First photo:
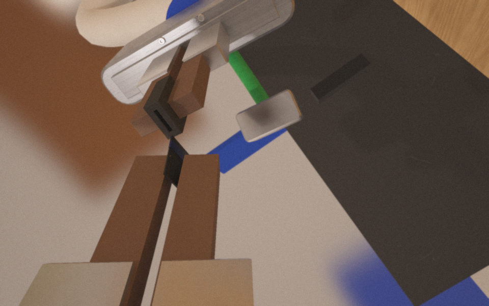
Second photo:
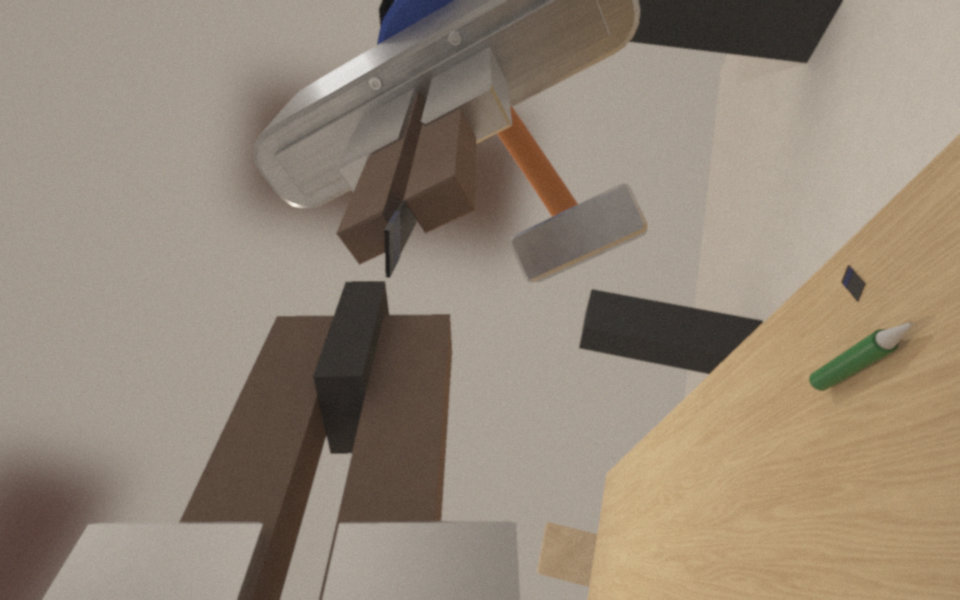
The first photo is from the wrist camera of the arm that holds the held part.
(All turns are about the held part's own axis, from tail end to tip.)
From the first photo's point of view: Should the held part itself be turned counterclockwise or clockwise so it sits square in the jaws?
Clockwise
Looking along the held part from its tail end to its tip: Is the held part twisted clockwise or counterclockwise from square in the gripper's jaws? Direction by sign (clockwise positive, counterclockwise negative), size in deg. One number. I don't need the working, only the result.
-31
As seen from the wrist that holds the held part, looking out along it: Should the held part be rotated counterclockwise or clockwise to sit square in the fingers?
Clockwise
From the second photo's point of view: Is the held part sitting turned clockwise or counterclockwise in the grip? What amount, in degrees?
Clockwise, 31 deg
